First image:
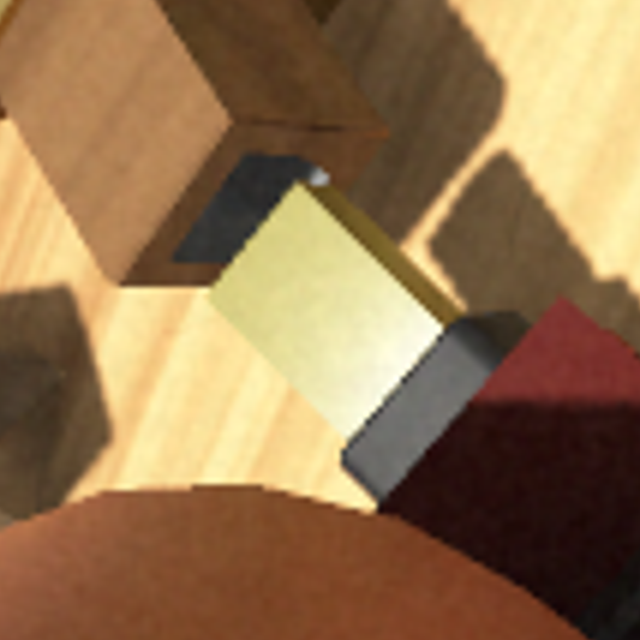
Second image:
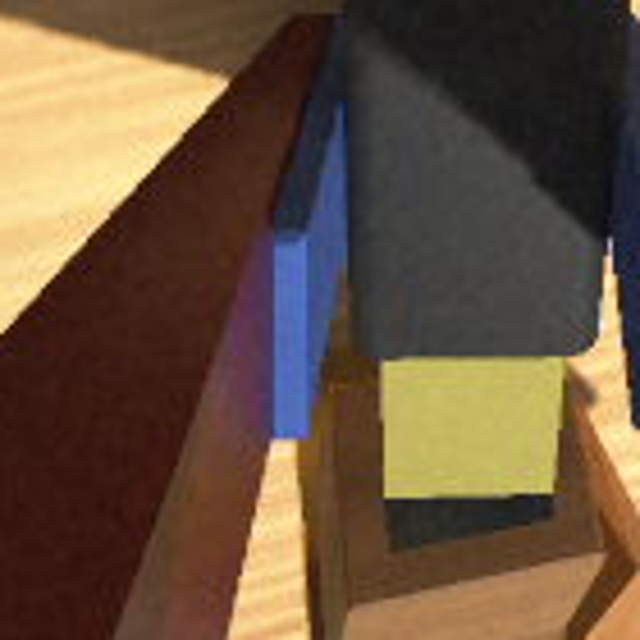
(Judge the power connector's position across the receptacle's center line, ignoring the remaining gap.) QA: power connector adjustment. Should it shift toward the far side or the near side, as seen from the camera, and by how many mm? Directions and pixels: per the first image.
Near side, 1.2 mm

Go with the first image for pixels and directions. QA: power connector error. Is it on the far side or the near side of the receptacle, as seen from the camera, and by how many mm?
Far side, 1.2 mm

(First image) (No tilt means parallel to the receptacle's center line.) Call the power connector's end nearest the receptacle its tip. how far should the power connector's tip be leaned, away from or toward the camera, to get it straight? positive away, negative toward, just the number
+9.9°

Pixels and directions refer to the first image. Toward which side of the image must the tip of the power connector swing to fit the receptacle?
Right

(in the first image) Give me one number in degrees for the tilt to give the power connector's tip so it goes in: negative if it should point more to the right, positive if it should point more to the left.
-12.3°

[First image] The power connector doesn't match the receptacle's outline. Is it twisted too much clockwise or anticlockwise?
clockwise

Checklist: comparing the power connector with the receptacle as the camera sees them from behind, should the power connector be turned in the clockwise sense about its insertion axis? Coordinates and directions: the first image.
No
